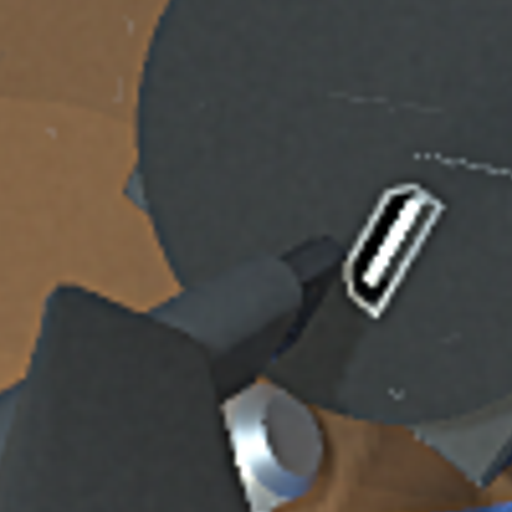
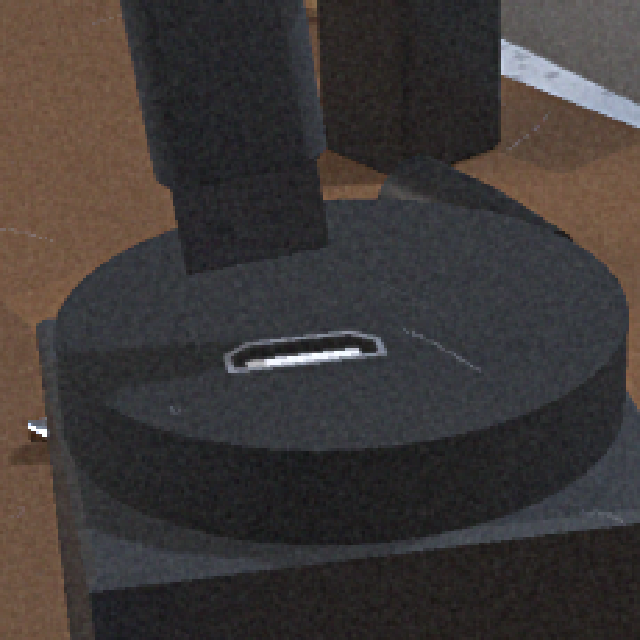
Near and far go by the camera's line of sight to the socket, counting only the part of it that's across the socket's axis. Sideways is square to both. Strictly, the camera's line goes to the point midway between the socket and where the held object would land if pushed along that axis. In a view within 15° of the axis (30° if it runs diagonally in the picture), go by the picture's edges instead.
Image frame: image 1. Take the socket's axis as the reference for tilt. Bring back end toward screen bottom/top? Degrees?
Toward screen top, 2°
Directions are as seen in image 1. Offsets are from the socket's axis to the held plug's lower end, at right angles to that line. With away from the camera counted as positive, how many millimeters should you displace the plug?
-4.5 mm
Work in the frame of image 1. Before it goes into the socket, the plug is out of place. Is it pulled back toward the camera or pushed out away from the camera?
Pushed out
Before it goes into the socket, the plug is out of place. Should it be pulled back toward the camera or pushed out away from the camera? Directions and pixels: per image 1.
Pulled back
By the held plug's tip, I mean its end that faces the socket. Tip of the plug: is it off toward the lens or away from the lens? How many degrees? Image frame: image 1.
Toward the lens, 6°
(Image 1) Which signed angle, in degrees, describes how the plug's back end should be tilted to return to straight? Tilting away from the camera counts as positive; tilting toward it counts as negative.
-6°
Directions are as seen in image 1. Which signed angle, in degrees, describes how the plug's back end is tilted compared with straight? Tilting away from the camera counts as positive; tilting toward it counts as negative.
+6°
